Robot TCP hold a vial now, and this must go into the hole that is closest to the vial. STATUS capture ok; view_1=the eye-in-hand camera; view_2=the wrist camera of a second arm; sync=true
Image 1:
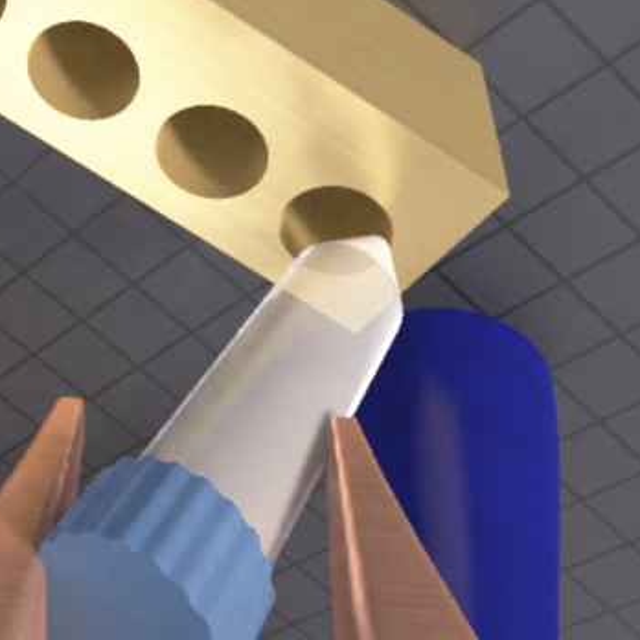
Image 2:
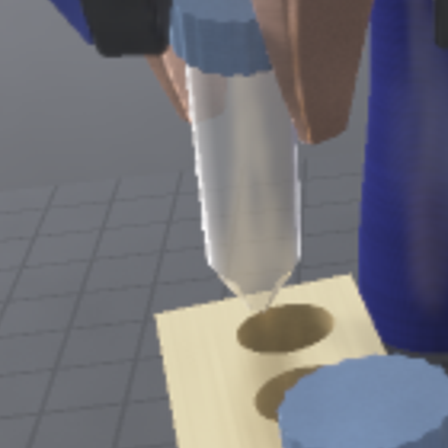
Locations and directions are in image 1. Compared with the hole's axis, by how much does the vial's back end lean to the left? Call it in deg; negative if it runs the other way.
18

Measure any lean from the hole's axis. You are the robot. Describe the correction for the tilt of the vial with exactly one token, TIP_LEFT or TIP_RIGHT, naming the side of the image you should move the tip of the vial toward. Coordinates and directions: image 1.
TIP_LEFT

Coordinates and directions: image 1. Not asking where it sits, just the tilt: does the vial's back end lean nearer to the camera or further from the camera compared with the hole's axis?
nearer

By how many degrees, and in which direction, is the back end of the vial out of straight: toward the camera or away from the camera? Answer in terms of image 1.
12°, toward the camera

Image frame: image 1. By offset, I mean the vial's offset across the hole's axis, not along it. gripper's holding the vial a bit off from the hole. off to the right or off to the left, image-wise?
to the right
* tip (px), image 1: [375, 247]
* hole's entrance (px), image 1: [335, 231]
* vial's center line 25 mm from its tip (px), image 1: [322, 329]
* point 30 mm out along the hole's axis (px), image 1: [330, 374]
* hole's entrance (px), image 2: [285, 328]
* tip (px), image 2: [258, 304]
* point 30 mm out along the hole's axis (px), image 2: [263, 187]
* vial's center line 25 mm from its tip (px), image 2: [251, 215]
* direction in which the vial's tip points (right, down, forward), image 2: [-0.07, 0.72, 0.69]
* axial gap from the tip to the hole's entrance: 3.5 mm
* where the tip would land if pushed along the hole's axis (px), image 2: [261, 319]
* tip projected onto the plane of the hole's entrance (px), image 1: [375, 233]

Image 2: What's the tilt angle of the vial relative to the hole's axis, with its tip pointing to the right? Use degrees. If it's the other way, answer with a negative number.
-3

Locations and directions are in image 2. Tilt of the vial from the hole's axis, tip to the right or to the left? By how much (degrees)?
3° left
